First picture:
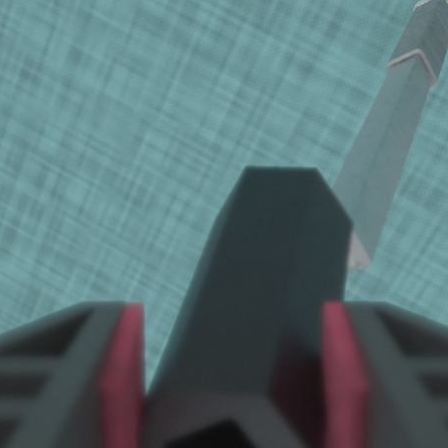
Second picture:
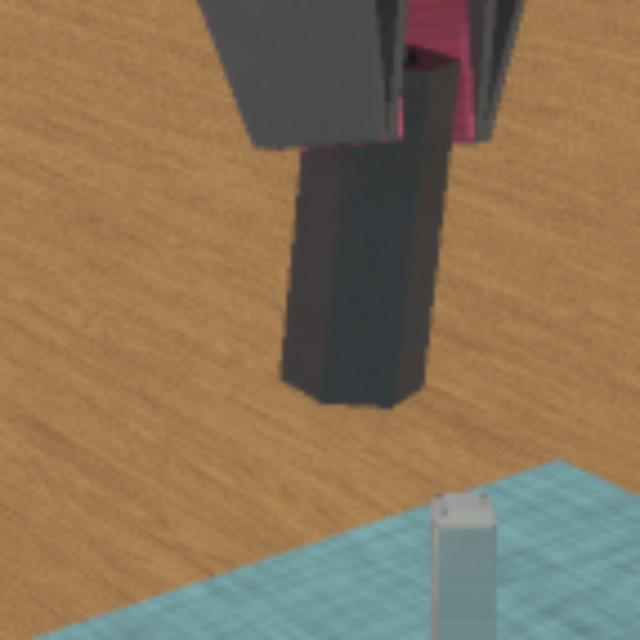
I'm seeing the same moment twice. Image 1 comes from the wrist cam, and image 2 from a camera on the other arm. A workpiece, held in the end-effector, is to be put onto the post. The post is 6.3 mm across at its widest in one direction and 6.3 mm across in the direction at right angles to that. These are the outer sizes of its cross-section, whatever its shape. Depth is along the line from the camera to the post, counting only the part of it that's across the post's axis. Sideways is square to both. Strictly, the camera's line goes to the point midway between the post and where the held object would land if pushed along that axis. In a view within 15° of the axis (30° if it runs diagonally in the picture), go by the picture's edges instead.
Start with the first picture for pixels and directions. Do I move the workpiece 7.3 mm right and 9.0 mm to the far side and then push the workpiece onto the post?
No. Swing the workpiece's rear end 7.5° left, pivoting on its leading end. Then make that move, and guide it straight on.
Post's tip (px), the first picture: (336, 257)
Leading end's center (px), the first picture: (284, 218)
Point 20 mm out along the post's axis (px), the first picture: (299, 348)
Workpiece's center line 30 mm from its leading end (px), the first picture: (234, 410)
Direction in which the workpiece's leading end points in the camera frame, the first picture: [0.18, -0.43, 0.88]
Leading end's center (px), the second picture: (350, 385)
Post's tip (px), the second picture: (462, 501)
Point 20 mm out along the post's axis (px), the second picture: (463, 326)
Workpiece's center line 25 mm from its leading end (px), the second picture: (375, 157)
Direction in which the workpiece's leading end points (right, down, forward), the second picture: [-0.04, 0.95, 0.31]
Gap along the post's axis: 12.6 mm
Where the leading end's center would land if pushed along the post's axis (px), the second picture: (352, 493)
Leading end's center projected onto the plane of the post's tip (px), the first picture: (309, 173)

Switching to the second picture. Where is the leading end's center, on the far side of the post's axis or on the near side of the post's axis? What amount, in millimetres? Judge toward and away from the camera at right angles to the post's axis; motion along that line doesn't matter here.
Far side, 1.7 mm

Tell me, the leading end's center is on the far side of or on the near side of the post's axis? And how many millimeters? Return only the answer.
Far side, 1.7 mm
